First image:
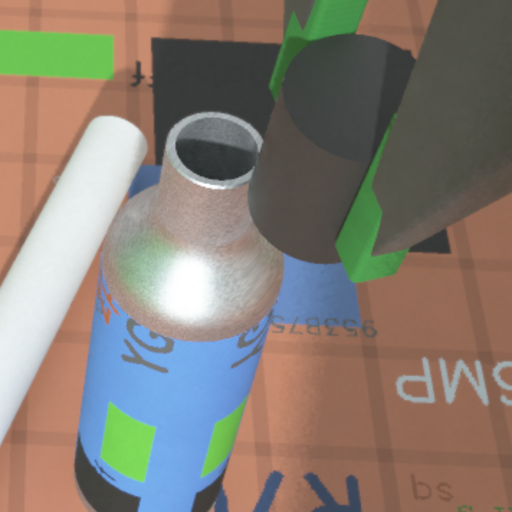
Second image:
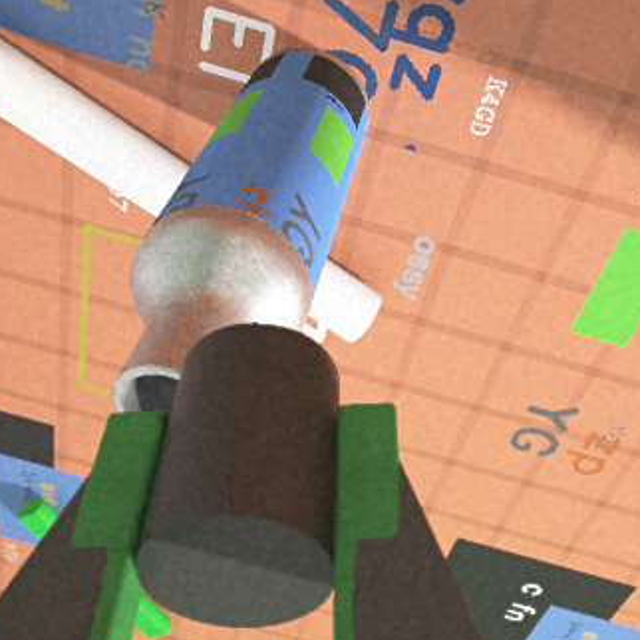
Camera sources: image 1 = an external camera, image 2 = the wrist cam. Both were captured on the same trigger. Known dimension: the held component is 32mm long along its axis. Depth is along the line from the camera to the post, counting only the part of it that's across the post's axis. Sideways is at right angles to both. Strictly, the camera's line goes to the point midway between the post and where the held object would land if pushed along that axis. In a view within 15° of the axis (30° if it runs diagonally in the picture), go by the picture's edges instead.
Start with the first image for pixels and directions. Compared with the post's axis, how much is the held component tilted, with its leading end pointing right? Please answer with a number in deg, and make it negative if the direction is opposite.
-2

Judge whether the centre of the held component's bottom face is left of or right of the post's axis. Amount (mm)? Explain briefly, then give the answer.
Leading end at (316, 203), post at (216, 148)
Gap along the axis ≈ 3.6 mm
Pushed straight on, it lands at (312, 216)
Its miss has a component of 109.3 px right
Scale that way ≈ 5.94 px/mm
Offset = 109.3 / 5.94 = 18.4 mm
So: Right, 18.4 mm

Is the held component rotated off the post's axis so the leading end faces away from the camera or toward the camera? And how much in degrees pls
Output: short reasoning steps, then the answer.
Leading end at (316, 203)
30 mm back along its center line: (357, 103)
If it were straight, that would be at (354, 80)
The difference has a component of 20.8 px toward the camera
At about 4.75 px/mm, that's 20.8 / 4.75 = 4.4 mm
Its back end leans asin(4.4 / 30) = 8° that way, so its leading end points away from the camera
So: Away, 8°

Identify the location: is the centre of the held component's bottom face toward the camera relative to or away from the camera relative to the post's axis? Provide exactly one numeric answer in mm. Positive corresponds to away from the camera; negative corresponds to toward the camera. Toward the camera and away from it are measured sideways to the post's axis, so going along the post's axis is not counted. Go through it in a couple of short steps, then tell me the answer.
The first image: leading end at (316, 203), post at (216, 148)
The second image: leading end at (261, 381), post at (164, 408)
Let g be the gap along the axis, d the offset away from the first image's camera, and s the offset to the right in the first image
s ≈ 18.4 mm
In the first image it looks -5.6 mm out along the axis: 0.66 g + 0.75 d - 0.04 s = -5.6
In the second image it looks 10.8 mm across the axis (right is positive): -1.0 d + 0.06 s = 10.8
Solving: g = 3.6 mm, d = -9.7 mm
So: -9.7
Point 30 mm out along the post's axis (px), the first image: (243, 25)
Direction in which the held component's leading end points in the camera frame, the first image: [-0.02, 0.53, 0.85]
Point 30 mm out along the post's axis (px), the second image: (88, 567)
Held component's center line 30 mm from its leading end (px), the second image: (238, 561)
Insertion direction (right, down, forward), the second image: [0.14, -0.60, 0.79]
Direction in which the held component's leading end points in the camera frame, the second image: [-0.01, -0.64, 0.77]
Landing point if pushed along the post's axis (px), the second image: (266, 365)
